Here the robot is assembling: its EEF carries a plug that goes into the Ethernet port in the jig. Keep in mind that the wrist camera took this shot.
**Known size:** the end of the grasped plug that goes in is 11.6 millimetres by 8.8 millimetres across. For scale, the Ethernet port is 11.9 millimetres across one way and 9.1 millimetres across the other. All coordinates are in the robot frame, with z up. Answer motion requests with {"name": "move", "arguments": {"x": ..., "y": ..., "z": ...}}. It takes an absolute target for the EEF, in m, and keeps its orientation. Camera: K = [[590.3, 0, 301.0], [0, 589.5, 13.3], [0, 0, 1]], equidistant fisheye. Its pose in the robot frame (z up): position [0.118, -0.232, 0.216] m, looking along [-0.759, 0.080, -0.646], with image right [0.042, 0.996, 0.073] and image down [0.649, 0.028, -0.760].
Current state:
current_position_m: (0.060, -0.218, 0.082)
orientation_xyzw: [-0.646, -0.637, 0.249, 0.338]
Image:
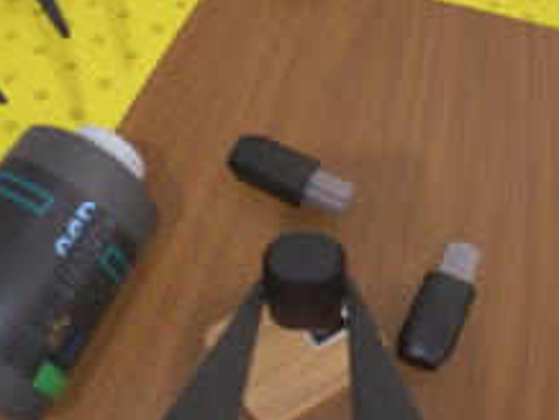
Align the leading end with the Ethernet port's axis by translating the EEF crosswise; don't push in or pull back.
{"name": "move", "arguments": {"x": 0.058, "y": -0.211, "z": 0.082}}

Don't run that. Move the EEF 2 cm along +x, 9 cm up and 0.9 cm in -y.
{"name": "move", "arguments": {"x": 0.080, "y": -0.227, "z": 0.172}}

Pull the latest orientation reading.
[-0.646, -0.637, 0.249, 0.338]
